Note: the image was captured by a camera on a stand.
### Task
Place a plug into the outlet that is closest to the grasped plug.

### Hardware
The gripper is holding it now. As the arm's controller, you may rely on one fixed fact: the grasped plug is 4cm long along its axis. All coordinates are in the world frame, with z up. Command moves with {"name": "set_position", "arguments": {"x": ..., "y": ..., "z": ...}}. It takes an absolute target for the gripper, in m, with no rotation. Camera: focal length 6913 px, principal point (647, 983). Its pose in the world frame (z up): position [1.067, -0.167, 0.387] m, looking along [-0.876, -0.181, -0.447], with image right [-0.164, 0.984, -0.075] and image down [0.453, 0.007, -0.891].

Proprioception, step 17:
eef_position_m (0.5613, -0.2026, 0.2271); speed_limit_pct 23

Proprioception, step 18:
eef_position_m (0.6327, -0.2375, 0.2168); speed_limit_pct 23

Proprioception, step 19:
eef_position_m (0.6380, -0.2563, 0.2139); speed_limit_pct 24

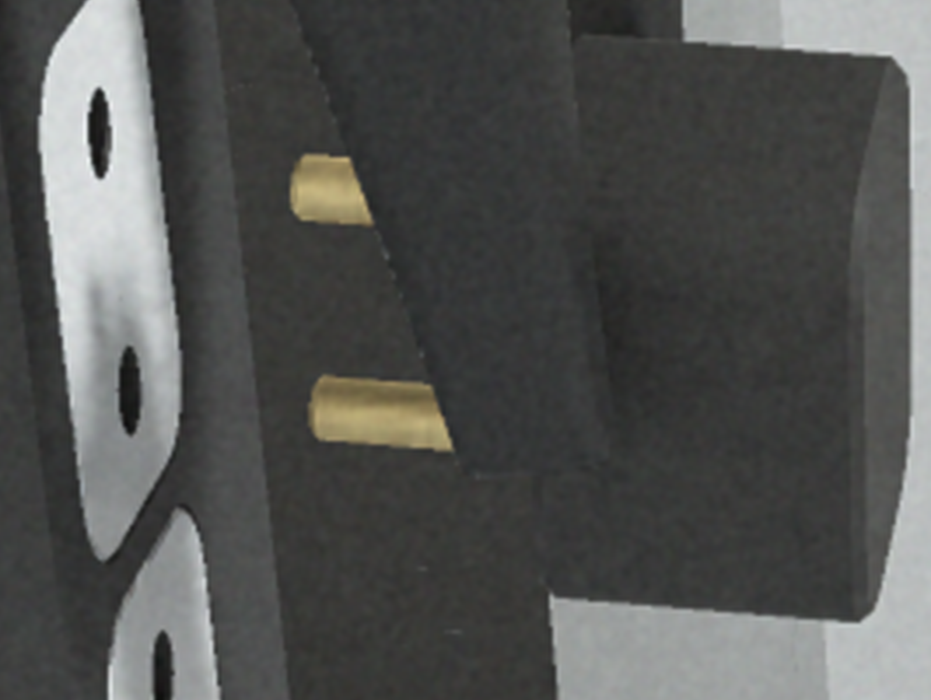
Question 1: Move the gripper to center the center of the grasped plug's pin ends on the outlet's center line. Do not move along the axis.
{"name": "set_position", "arguments": {"x": 0.6324, "y": -0.2563, "z": 0.2145}}
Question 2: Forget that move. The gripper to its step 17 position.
{"name": "set_position", "arguments": {"x": 0.5613, "y": -0.2026, "z": 0.2271}}
